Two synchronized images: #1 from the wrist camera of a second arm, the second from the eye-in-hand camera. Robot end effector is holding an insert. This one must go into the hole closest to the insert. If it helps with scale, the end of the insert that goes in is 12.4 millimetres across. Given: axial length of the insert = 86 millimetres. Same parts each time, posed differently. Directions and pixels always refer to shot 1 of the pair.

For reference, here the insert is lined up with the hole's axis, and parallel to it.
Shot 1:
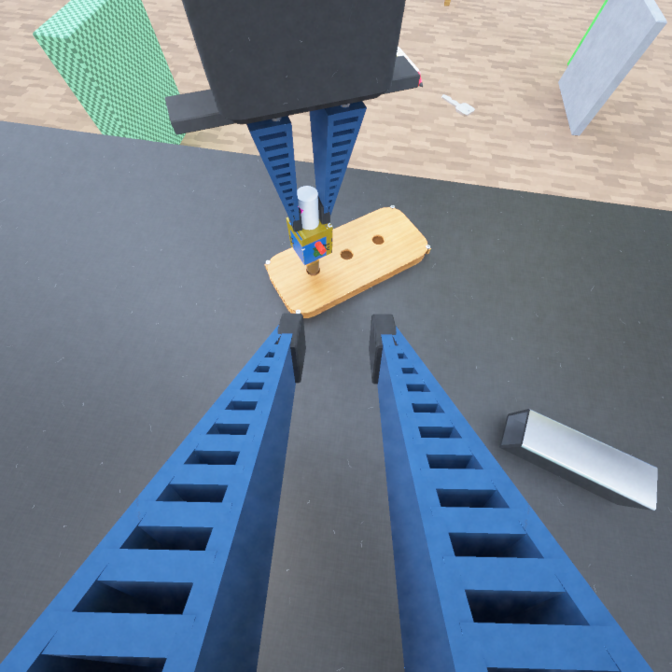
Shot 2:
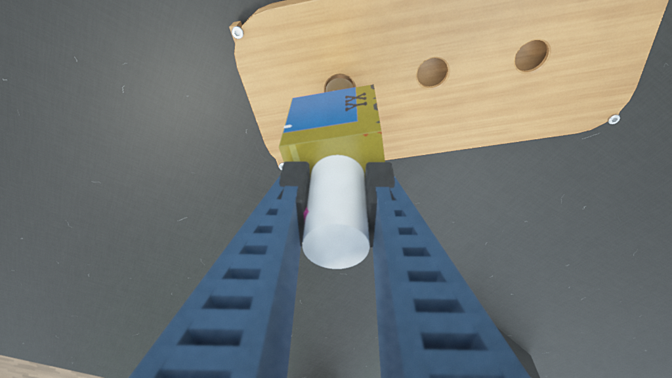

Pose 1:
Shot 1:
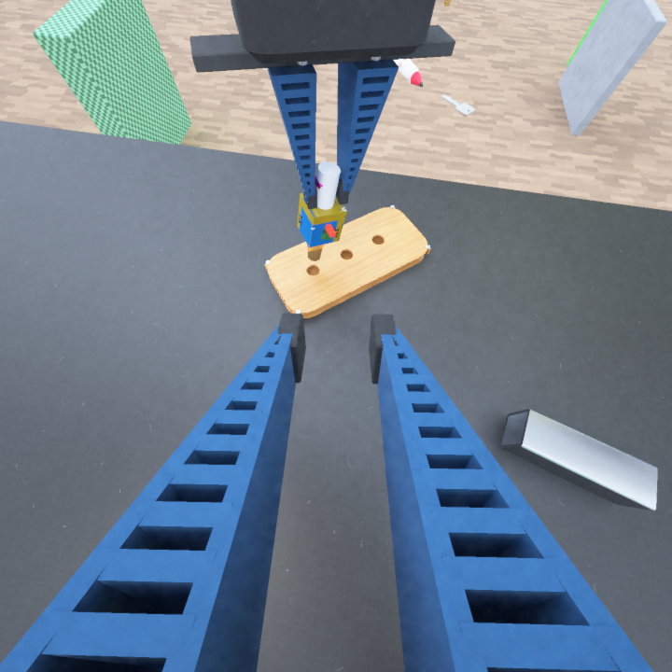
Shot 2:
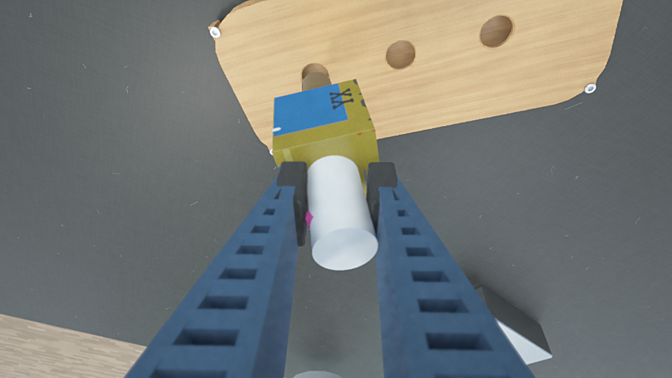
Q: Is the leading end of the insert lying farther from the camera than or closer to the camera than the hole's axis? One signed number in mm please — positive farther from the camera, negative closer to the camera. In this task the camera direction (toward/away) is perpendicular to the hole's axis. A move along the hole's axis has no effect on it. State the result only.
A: +4.0

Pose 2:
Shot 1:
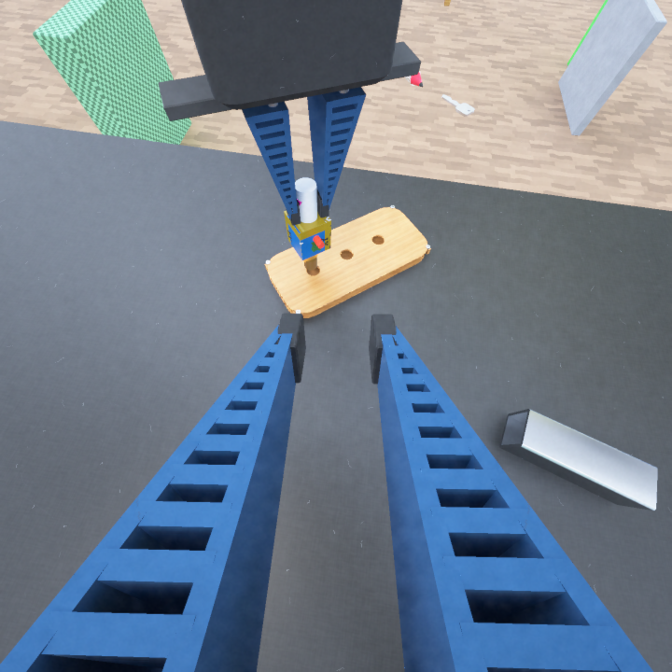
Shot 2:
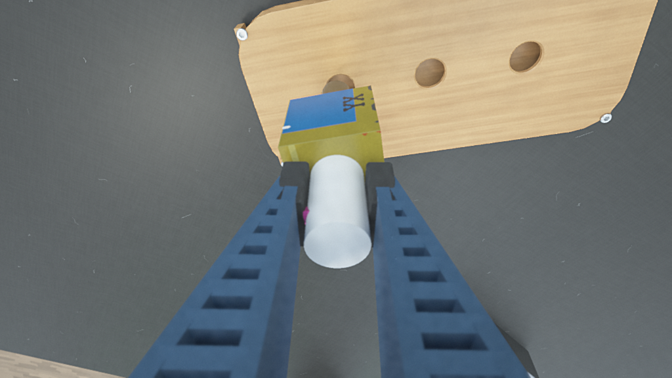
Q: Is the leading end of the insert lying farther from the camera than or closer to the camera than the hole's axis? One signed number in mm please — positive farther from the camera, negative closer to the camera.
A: +0.4

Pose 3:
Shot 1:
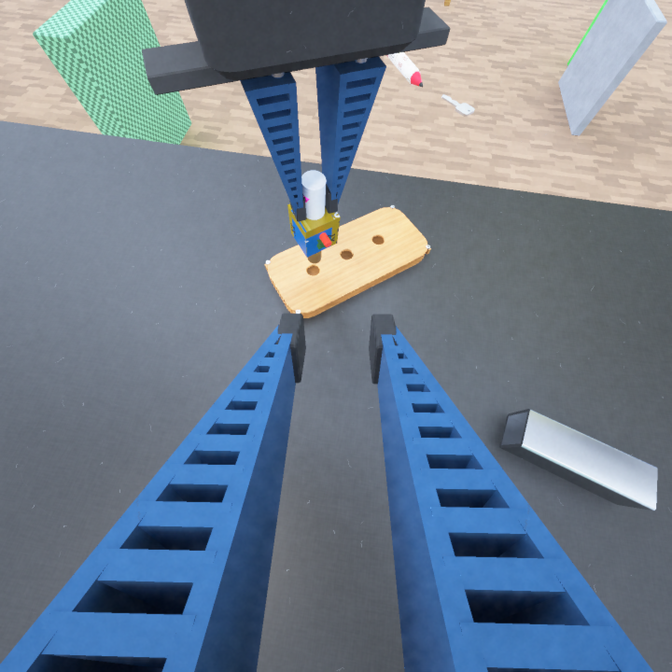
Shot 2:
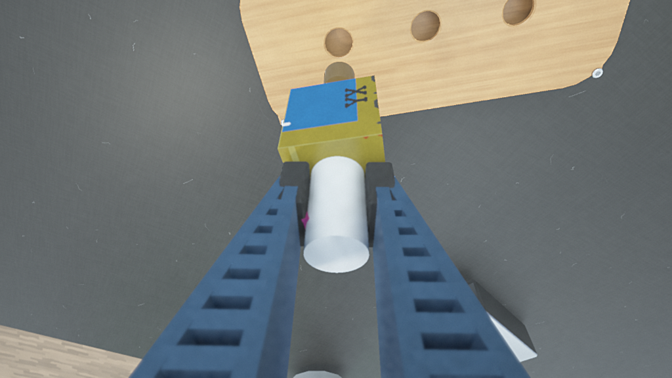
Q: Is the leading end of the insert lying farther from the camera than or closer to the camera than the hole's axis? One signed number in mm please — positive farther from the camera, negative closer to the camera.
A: -4.9

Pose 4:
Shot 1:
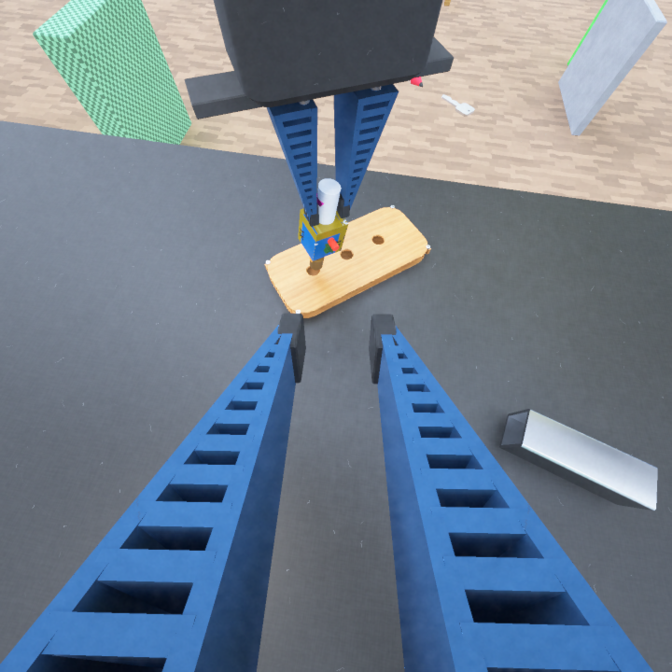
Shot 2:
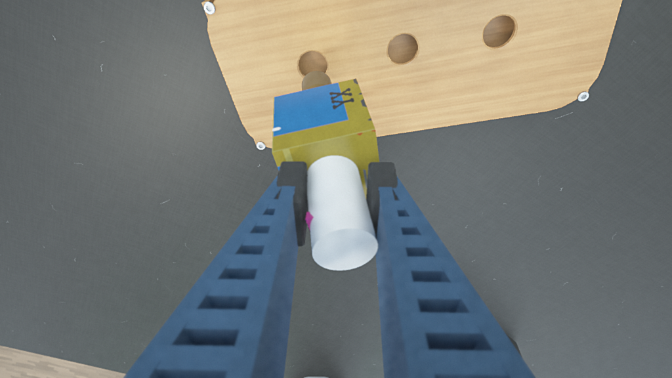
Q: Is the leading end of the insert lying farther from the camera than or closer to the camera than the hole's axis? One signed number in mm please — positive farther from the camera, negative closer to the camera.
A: -2.8

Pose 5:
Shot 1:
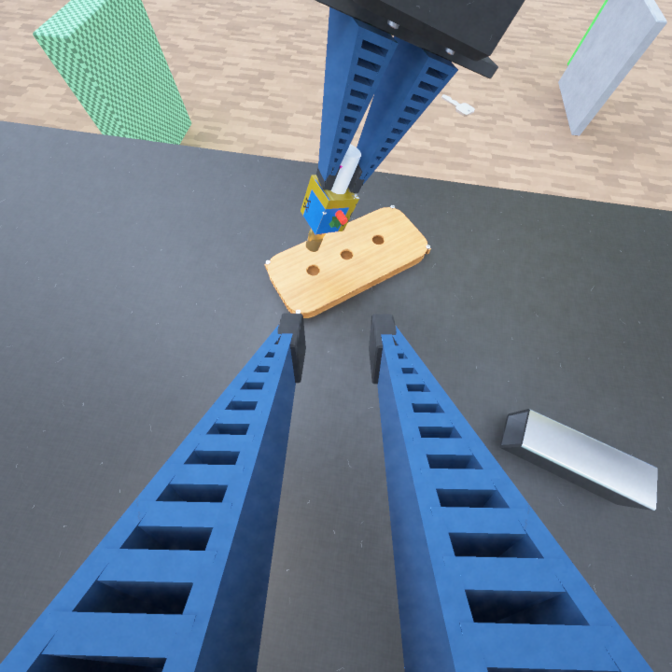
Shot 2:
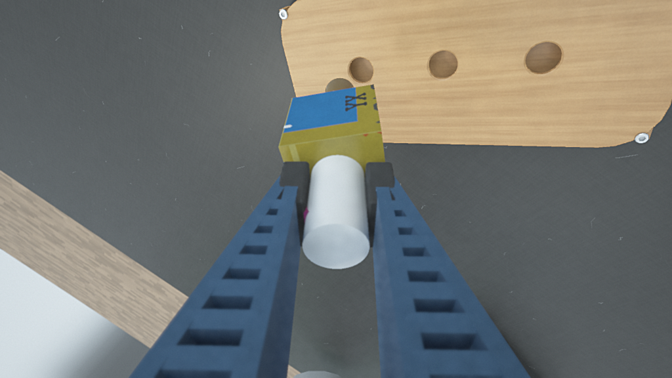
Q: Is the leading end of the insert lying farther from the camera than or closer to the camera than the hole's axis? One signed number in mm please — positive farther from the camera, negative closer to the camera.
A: +2.2
